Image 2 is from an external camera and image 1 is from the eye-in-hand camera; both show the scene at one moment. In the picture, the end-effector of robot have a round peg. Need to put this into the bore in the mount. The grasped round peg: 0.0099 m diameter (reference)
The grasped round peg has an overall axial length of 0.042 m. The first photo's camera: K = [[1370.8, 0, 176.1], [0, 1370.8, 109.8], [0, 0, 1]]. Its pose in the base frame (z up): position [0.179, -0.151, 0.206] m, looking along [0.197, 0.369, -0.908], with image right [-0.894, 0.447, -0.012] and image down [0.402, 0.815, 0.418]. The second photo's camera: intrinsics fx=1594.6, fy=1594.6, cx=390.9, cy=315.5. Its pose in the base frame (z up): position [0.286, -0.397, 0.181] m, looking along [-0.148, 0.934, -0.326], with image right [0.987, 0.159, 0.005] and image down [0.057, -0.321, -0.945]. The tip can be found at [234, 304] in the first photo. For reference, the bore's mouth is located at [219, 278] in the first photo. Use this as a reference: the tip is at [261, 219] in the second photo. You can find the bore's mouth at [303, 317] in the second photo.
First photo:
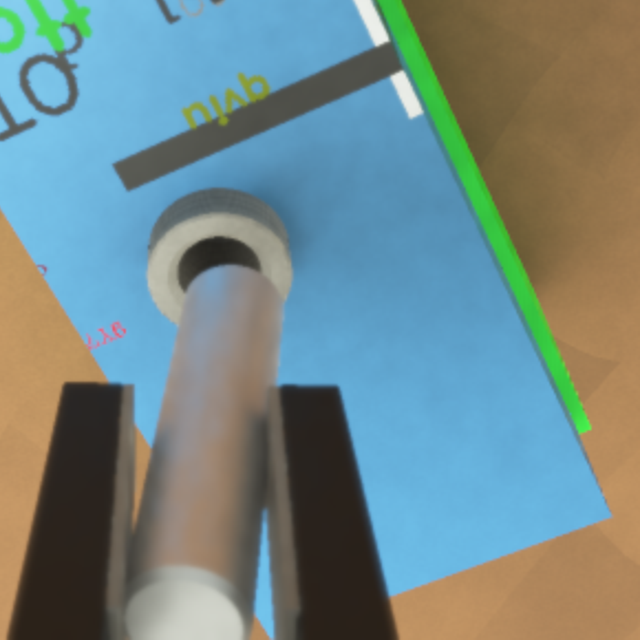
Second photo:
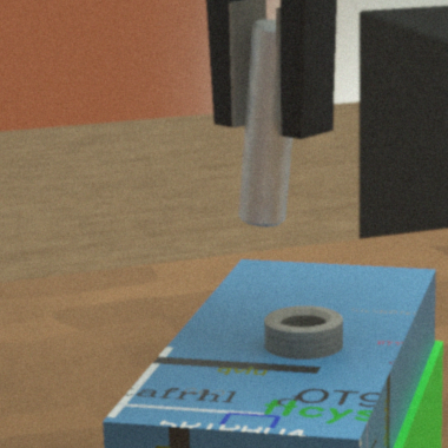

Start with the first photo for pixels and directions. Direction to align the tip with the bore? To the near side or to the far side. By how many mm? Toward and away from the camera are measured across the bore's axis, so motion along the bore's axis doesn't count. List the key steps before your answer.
The first photo: tip at [234, 304], bore at [219, 278]
The second photo: tip at [261, 219], bore at [303, 317]
Let g be the gap along the axis, d the offset away from the first photo's camera, and s the offset to the right in the first photo
s ≈ 1.5 mm
In the first photo it looks 2.6 mm out along the axis: 0.53 g + 0.85 d - 0.01 s = 2.6
In the second photo it looks 20.7 mm out along the axis: 0.94 g + 0.26 d + 0.19 s = 20.7
Solving: g = 25.2 mm, d = -12.6 mm
=> 12.6 mm to the far side
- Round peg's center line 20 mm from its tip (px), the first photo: [213, 433]
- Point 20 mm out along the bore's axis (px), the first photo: [222, 377]
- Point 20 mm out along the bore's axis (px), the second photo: [302, 230]
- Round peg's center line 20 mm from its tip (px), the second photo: [269, 127]
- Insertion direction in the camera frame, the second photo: [-0.01, 0.95, 0.33]
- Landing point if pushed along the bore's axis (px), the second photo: [264, 332]
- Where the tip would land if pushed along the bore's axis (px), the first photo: [228, 185]

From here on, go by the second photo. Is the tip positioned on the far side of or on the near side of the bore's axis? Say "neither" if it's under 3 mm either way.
Near side

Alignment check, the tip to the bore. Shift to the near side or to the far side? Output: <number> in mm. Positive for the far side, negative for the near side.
9.1
